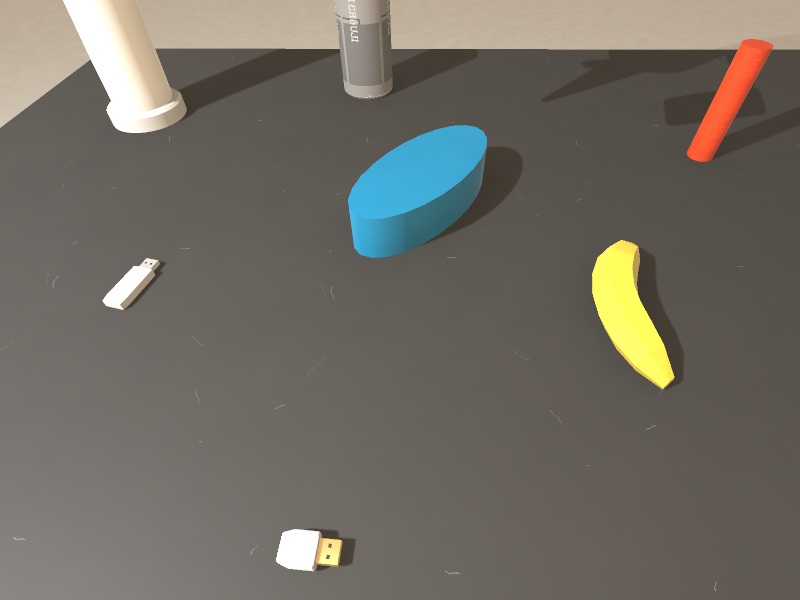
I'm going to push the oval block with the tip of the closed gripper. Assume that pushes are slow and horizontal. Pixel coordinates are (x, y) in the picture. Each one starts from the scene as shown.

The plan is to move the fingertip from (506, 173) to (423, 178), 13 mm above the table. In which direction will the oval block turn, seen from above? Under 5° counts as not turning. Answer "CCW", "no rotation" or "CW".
CCW

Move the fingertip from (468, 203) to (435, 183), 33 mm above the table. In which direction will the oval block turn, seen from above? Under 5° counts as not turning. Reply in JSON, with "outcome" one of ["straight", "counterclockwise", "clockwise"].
{"outcome": "straight"}

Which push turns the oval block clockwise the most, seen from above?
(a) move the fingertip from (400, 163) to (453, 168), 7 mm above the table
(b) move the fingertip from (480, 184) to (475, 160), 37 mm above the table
(a)

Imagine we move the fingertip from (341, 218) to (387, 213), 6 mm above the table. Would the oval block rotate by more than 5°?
Yes

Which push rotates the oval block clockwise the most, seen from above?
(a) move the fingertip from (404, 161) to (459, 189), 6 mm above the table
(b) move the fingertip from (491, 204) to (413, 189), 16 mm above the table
(a)

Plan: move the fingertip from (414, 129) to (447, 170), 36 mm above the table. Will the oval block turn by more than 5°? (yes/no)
yes

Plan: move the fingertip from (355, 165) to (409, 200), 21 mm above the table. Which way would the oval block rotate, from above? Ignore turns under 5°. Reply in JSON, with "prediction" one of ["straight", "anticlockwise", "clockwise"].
{"prediction": "anticlockwise"}

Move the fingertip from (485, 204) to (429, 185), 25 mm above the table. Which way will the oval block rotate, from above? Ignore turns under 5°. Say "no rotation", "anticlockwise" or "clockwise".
no rotation

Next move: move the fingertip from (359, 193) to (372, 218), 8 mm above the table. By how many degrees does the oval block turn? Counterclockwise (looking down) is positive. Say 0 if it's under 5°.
18

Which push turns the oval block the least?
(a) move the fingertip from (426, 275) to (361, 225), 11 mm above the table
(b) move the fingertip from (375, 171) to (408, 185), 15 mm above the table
(b)
